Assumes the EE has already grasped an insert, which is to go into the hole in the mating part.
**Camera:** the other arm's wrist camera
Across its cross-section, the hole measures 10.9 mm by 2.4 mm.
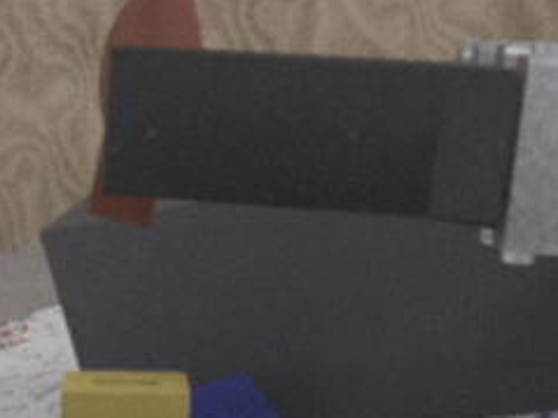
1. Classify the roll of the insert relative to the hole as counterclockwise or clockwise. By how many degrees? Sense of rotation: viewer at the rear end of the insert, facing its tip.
5° clockwise
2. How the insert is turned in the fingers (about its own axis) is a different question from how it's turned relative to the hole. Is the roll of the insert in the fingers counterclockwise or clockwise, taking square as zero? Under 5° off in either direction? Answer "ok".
ok
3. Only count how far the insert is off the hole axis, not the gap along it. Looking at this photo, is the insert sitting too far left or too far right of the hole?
It's sitting too far left.
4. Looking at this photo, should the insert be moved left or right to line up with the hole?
It should be moved right.
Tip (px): (118,220)
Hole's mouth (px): (125,382)
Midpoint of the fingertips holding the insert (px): (116,115)
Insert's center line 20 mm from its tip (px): (145,94)
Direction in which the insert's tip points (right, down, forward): [-0.20, 0.94, 0.27]
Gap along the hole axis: 27 mm
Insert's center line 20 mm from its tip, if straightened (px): (120,91)
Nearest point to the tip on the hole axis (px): (128,218)
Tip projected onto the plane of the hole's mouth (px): (115,384)
